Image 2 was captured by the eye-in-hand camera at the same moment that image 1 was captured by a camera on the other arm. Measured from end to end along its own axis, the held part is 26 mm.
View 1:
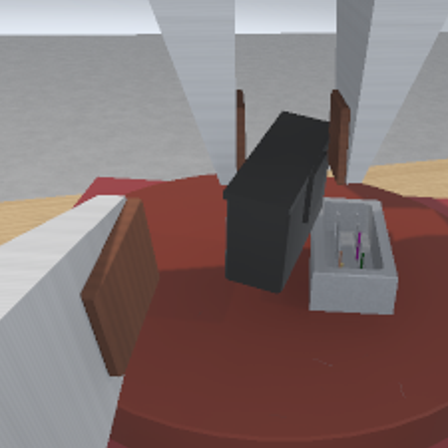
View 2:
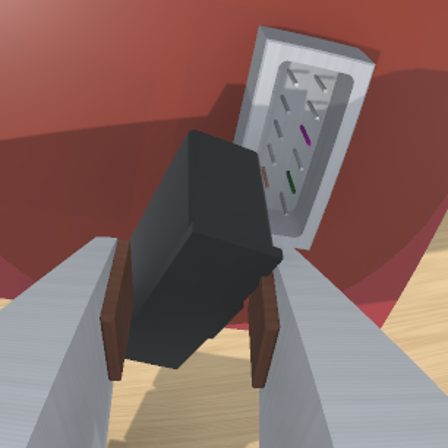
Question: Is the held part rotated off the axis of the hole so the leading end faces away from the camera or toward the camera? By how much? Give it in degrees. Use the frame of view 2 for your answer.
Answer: Toward, 10.8 deg
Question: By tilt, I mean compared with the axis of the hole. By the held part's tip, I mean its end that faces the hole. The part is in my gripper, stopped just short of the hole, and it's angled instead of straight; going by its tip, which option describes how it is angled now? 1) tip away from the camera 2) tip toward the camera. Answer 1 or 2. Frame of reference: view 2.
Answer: 2
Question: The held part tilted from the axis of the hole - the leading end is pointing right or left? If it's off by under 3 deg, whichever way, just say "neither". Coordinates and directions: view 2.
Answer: neither
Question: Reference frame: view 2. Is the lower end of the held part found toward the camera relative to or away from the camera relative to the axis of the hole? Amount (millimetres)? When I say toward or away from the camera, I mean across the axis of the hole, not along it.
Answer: Away, 6 mm
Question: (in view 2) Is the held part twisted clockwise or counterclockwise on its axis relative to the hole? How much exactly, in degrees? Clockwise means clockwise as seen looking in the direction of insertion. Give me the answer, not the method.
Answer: Clockwise, 14.9 deg
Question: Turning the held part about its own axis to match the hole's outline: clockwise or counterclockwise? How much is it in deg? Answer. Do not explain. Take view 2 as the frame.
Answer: Counterclockwise, 14.9 deg
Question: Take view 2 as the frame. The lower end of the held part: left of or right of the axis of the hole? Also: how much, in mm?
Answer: Left, 24 mm
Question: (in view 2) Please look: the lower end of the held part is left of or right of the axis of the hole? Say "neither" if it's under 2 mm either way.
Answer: Left
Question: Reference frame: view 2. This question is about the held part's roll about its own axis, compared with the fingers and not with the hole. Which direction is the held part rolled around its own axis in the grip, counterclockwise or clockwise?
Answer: Clockwise
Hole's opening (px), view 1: (350, 232)
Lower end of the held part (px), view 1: (277, 239)
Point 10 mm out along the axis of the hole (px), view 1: (354, 200)
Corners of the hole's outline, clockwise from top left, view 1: (323, 201), (371, 204), (384, 270), (325, 266)
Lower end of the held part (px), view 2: (183, 208)
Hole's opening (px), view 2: (293, 157)
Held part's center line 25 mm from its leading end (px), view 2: (183, 309)
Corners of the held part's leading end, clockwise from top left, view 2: (190, 126), (261, 152), (179, 269), (121, 254)
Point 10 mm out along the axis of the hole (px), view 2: (302, 182)
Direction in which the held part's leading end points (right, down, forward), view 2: [0.03, -0.78, 0.63]
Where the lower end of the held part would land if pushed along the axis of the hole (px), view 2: (184, 198)
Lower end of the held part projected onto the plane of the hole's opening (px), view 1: (276, 252)
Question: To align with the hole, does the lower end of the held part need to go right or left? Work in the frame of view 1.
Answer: Right
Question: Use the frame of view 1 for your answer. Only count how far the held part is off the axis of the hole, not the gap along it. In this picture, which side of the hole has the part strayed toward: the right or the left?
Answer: It has strayed toward the left.
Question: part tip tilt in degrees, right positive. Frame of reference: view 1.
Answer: -3.0
